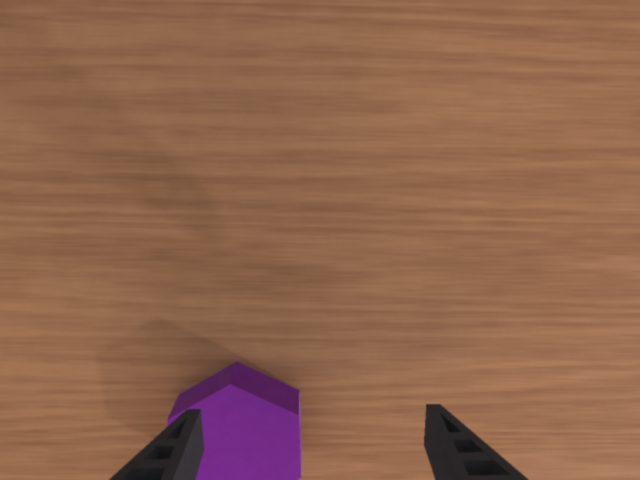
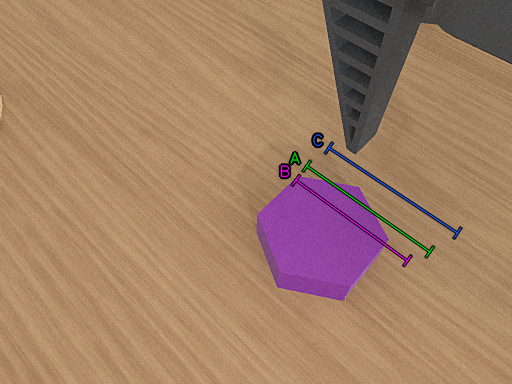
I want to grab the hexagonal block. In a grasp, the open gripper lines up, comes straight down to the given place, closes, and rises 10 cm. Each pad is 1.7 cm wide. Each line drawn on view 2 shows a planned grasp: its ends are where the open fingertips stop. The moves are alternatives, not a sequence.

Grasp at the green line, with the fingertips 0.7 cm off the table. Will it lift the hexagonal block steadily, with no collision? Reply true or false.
false

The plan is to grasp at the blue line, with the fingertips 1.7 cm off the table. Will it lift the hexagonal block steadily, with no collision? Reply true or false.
false
